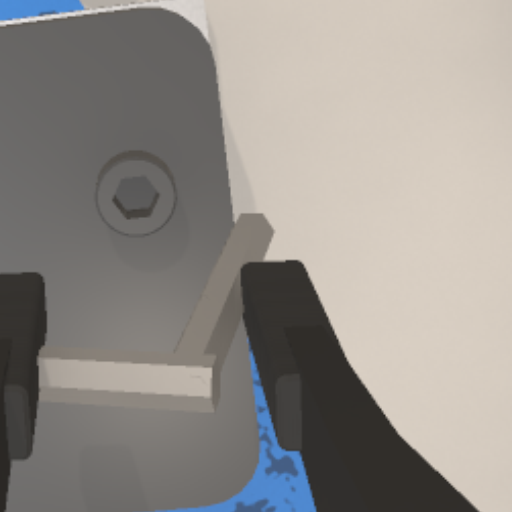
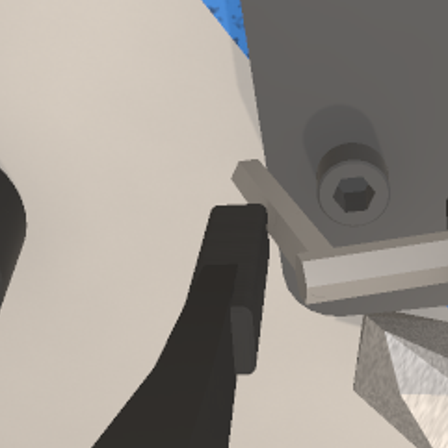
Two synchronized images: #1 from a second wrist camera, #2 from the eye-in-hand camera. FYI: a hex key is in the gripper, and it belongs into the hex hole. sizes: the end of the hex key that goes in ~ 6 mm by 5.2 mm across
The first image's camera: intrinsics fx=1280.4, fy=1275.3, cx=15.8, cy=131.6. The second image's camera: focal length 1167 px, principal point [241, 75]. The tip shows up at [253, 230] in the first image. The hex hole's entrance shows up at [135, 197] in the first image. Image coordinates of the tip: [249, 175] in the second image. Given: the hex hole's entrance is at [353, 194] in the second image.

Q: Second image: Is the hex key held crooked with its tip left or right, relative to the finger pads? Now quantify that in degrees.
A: Left, 14.7°

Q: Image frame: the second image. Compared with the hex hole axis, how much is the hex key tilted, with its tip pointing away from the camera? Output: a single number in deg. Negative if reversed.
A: +10.0

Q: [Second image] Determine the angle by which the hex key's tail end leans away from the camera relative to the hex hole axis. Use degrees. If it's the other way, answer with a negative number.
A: -10.0

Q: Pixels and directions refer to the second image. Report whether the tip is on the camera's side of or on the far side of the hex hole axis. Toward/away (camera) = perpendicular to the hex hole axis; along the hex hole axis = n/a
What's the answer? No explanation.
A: Camera's side

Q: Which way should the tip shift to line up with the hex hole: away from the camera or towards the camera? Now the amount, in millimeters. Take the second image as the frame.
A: Away, 4 mm
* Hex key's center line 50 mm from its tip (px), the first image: [182, 395]
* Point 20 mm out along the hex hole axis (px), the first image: [137, 224]
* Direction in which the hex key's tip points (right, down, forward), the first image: [0.32, -0.28, 0.91]
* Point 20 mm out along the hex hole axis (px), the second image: [359, 255]
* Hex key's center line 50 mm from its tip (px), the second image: [332, 283]
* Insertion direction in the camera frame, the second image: [0.05, -0.34, 0.94]
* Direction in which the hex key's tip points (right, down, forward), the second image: [-0.18, -0.16, 0.97]
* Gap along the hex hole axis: 2 mm
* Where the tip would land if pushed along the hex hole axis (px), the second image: [249, 170]
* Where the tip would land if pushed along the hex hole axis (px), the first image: [251, 227]
